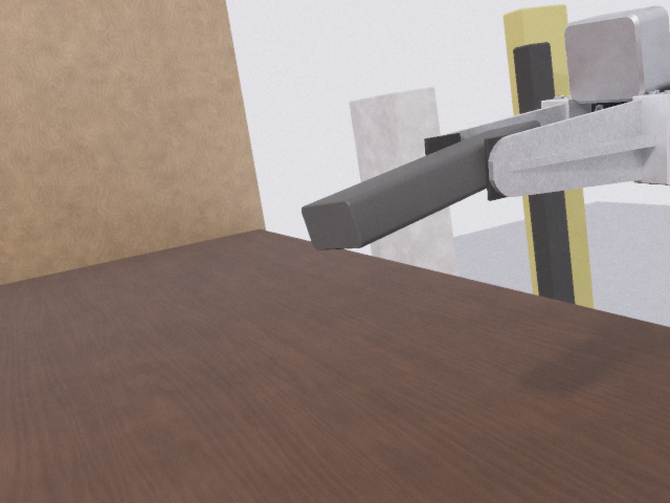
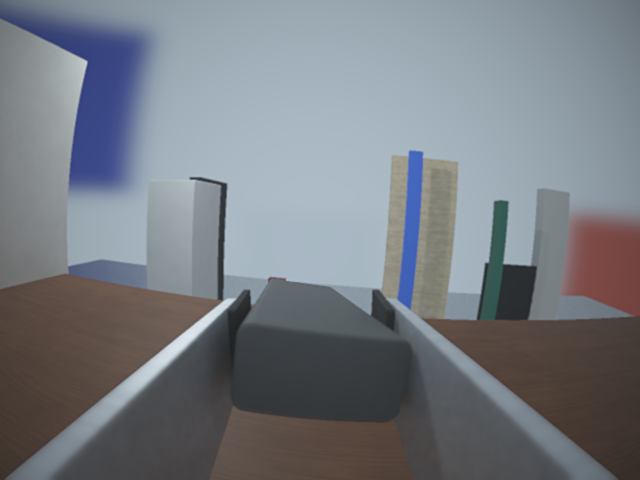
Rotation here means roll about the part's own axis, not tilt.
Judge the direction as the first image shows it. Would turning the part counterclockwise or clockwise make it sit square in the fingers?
Clockwise

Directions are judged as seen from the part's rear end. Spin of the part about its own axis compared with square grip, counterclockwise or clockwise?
Clockwise
